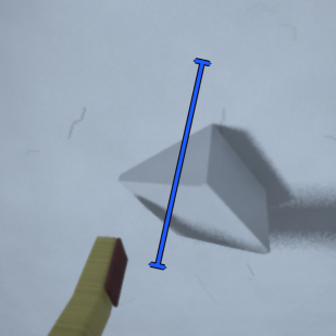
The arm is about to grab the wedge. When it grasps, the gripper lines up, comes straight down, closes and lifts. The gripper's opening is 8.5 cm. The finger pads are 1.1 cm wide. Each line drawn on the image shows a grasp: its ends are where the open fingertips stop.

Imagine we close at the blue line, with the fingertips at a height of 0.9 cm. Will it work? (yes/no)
no
